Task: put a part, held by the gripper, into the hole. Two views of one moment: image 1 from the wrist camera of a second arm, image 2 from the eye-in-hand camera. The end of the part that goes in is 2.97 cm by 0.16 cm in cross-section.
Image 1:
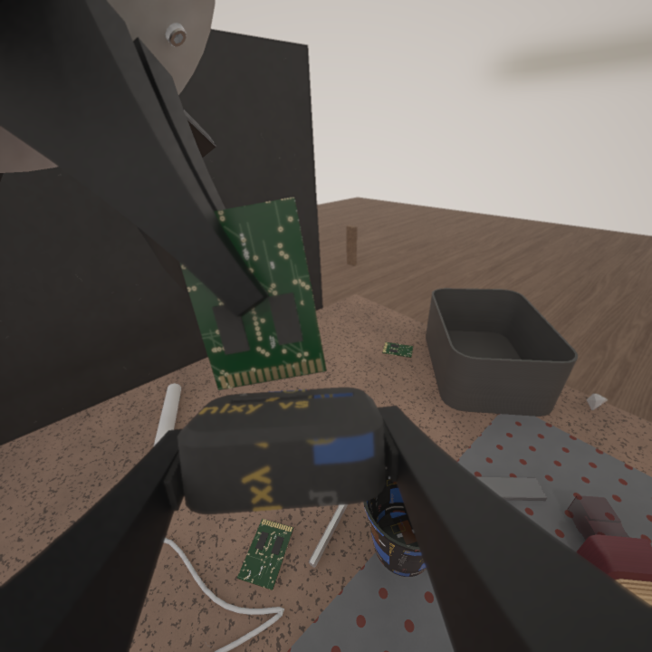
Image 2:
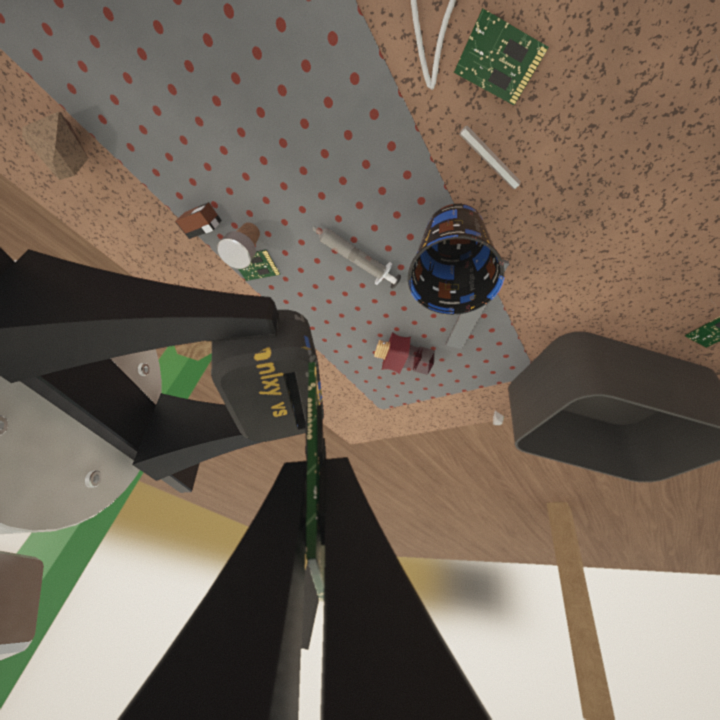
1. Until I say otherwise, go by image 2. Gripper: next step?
Swing the part's tail end 9° right and 7° to the far side, pivoting on its leading end. Shift the part 5.7 mm left and 5.6 mm to the far side. Then push it straight in.
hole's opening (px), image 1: (292, 397)
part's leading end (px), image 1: (272, 379)
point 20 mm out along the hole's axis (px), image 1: (287, 319)
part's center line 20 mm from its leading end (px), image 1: (255, 308)
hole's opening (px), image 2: (296, 404)
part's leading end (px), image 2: (316, 399)
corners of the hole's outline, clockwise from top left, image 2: (284, 374), (295, 372), (306, 428), (298, 430)
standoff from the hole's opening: 3.3 mm
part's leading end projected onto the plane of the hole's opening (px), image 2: (314, 390)
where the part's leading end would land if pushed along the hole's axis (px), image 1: (273, 391)
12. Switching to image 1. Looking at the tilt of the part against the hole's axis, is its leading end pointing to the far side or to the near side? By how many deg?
8° to the far side
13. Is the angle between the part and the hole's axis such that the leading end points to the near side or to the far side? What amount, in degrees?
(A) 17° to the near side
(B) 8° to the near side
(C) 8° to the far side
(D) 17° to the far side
C
